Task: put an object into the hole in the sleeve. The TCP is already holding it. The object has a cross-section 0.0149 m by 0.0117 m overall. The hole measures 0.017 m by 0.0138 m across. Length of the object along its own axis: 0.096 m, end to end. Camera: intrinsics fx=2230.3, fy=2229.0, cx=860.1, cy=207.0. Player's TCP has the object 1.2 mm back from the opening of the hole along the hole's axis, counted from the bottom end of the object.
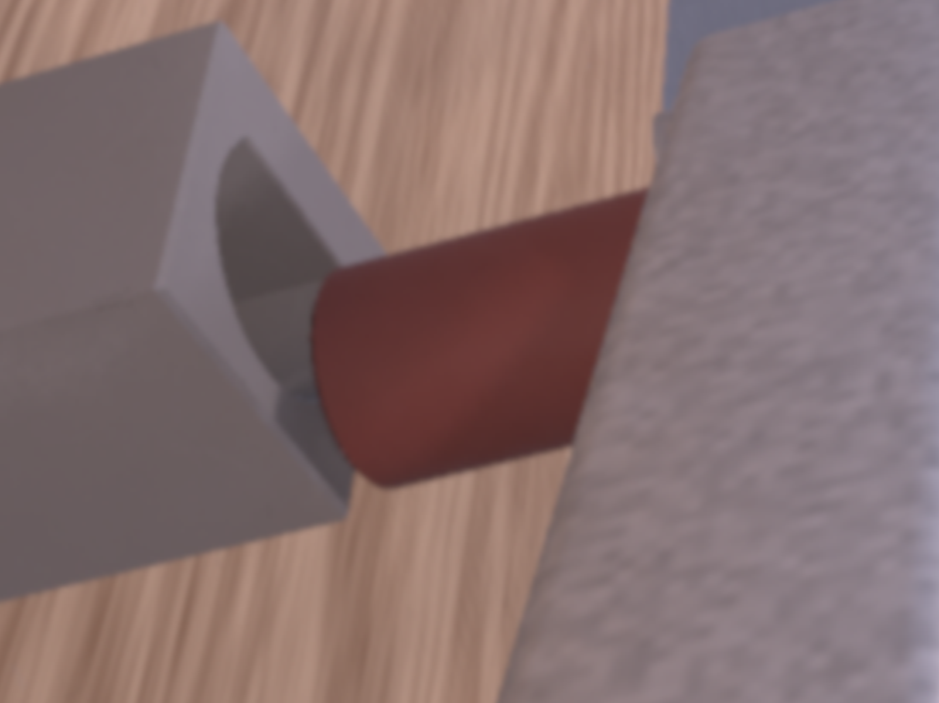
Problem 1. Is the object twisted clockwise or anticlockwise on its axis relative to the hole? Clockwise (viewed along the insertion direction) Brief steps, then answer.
Across its leading end, its midline runs from (316, 296) to (405, 458)
Matched to the hole, that would run from (311, 313) to (409, 441)
So it's rolled about 13° clockwise
Answer: Clockwise
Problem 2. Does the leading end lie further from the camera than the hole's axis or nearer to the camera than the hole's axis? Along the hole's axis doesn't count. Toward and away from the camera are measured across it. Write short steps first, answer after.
Leading end at (362, 379), hole at (288, 268)
Gap along the axis ≈ 1.2 mm
Pushed straight in, it lands at (345, 383)
Its miss has a component of 26.4 px further from the camera
Scale that way ≈ 6.76 px/mm
Offset = 26.4 / 6.76 = 3.9 mm
Answer: Further
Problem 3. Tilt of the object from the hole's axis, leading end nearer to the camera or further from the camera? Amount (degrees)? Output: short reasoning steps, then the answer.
If it were straight, the object would be seen about 66° from end-on
It's seen about 66° from end-on
Its rear end leans 66 - 66 = 0°
Answer: 0°
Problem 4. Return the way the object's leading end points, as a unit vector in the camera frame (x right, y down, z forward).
[-0.95, 0.24, 0.19]
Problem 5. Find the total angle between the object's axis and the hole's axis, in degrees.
0
